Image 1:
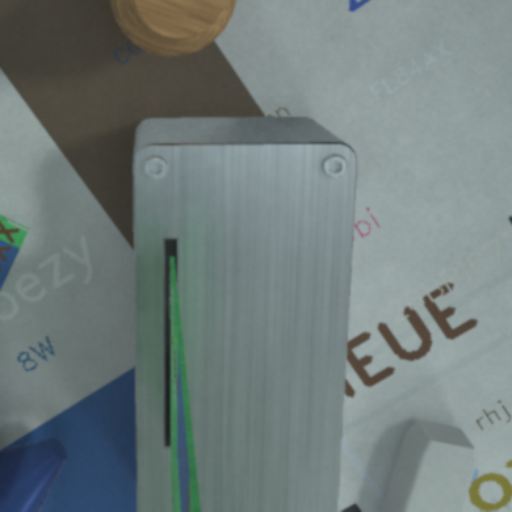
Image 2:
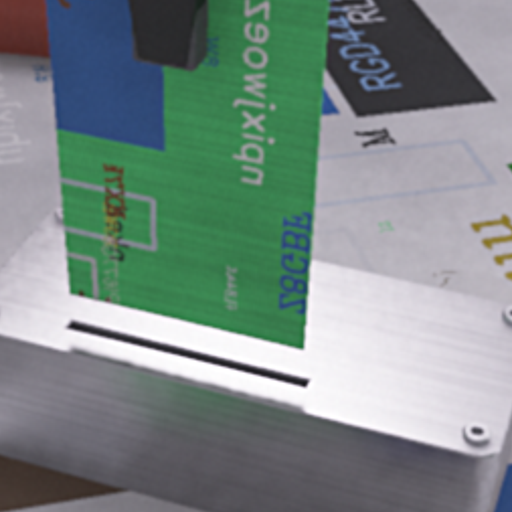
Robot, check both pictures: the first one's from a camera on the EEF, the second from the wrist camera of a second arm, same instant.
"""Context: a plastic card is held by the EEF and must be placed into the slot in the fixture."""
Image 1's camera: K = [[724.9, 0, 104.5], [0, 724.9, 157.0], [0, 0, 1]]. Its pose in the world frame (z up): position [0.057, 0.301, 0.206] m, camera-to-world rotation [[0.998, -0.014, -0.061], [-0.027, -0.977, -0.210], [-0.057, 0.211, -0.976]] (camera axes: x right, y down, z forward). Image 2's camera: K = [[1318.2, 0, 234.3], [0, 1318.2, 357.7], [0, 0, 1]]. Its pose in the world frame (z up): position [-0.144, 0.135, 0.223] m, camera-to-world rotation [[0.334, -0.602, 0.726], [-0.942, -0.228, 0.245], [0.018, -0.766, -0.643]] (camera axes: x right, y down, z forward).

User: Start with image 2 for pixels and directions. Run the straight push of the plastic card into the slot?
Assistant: Yes. It's lined up and straight, so slide it straight in.
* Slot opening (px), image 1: [170, 347]
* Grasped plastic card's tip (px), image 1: [172, 363]
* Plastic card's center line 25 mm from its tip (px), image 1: [176, 423]
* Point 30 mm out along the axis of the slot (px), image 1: [175, 413]
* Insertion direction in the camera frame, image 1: [0.06, -0.21, 0.98]
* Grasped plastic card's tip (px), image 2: [184, 321]
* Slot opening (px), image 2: [185, 352]
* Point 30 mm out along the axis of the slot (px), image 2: [184, 239]
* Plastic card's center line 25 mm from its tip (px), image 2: [183, 224]
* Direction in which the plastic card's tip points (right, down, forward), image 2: [-0.02, 0.77, 0.64]
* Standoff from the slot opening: 0.009 m
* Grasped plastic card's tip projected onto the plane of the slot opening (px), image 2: [184, 352]
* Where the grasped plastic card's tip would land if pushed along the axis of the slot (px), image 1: [171, 347]
